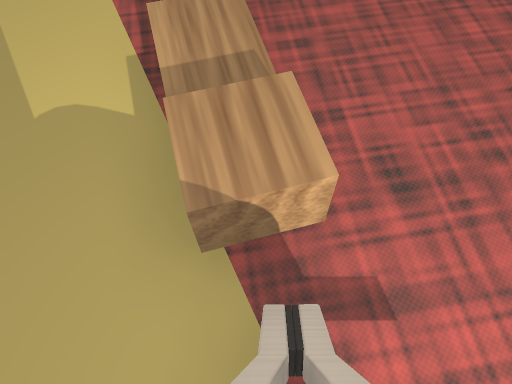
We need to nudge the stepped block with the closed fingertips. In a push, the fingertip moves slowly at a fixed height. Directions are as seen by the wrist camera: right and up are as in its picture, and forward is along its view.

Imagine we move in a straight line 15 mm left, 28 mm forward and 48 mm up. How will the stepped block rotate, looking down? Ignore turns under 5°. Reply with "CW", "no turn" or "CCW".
no turn

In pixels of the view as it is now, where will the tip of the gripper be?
(251, 189)
